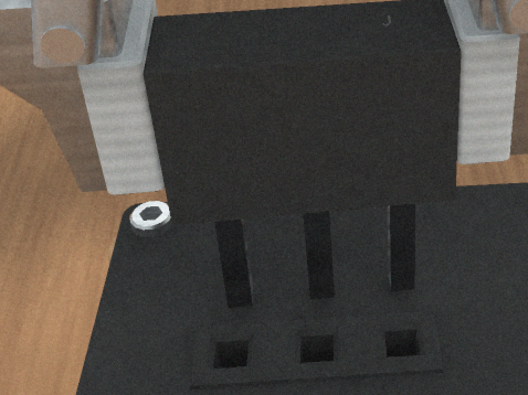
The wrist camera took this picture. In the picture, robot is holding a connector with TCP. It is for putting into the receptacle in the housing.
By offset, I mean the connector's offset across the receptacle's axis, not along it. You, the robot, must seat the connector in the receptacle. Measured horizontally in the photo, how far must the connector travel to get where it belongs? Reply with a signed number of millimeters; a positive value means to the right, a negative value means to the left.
-1.4 mm
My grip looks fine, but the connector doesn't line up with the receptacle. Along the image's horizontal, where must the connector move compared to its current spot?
To the left of it.
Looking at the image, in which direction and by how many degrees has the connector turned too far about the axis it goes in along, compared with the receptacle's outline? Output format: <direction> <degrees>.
counterclockwise 3
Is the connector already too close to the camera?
No
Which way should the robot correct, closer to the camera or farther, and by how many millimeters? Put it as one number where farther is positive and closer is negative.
-10.2 mm
